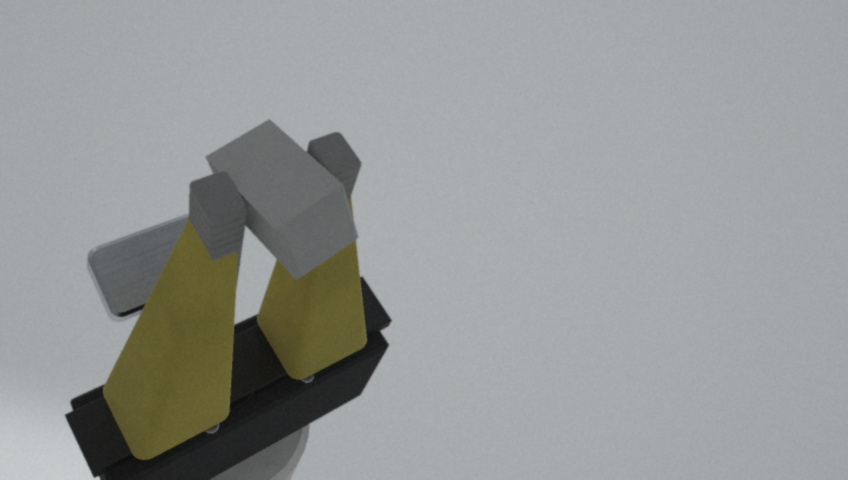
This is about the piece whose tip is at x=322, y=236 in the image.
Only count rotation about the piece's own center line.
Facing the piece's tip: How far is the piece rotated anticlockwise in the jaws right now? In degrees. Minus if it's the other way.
13.8
